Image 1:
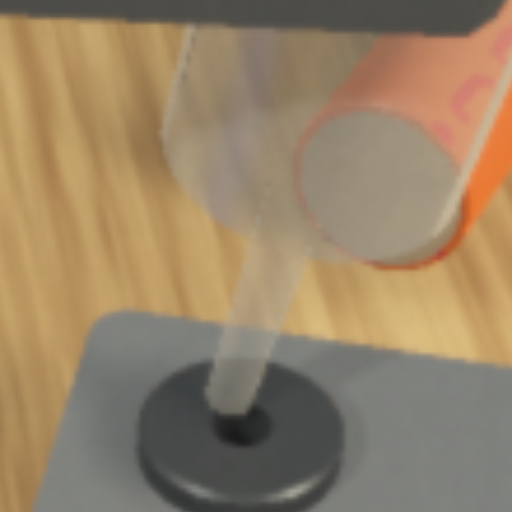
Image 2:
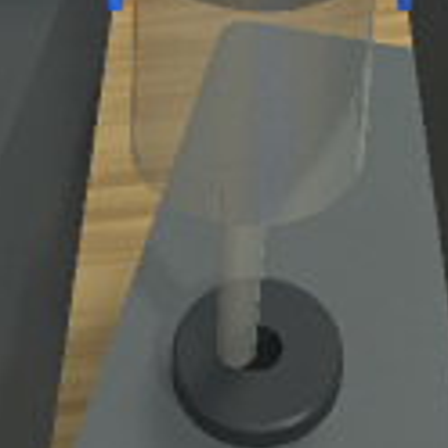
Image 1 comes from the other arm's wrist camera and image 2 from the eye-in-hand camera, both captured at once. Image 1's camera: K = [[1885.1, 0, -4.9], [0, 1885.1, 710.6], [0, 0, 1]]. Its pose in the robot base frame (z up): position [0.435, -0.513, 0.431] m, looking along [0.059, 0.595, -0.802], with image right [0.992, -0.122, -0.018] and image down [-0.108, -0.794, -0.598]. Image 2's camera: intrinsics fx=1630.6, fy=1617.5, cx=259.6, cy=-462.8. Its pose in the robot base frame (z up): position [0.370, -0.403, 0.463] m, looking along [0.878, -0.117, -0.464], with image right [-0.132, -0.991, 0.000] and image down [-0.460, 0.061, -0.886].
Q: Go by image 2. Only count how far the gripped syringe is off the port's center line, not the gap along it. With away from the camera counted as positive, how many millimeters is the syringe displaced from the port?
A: -0.9 mm
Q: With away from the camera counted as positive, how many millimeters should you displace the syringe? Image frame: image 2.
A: 0.9 mm
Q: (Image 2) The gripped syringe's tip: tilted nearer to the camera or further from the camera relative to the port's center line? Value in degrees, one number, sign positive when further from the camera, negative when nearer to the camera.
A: -9
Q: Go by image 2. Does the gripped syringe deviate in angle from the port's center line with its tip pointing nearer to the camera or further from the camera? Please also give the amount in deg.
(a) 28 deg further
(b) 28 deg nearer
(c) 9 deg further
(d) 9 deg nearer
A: d
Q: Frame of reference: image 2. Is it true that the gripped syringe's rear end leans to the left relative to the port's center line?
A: no
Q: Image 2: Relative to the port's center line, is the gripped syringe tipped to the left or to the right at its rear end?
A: right
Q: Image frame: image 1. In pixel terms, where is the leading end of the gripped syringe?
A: (227, 398)
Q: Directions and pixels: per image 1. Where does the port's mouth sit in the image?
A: (241, 424)
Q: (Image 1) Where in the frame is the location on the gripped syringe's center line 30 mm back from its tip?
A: (344, 58)
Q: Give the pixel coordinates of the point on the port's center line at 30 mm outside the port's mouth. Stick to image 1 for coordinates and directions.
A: (284, 70)
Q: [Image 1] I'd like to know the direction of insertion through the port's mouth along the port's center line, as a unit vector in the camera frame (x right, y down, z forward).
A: [0.02, 0.60, 0.80]
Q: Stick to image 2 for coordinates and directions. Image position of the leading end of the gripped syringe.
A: (235, 351)
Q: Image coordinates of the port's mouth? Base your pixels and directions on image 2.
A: (257, 348)
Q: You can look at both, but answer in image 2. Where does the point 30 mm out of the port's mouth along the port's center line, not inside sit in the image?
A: (257, 105)
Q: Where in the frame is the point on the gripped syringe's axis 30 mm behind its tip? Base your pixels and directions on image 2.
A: (250, 67)
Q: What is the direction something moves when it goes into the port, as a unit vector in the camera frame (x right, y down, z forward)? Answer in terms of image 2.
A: [0.00, 0.89, 0.46]
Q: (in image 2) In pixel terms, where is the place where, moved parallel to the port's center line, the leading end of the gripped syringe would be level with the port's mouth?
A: (235, 357)
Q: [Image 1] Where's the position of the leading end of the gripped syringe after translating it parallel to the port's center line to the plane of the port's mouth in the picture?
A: (226, 406)
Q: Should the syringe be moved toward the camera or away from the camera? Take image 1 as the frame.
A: toward the camera
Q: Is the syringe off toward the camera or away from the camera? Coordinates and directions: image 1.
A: away from the camera
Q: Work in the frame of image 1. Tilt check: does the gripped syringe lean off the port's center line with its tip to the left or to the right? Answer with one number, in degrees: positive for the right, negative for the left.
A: -9
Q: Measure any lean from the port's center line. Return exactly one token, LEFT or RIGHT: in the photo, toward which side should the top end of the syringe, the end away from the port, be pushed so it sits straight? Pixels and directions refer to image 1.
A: LEFT
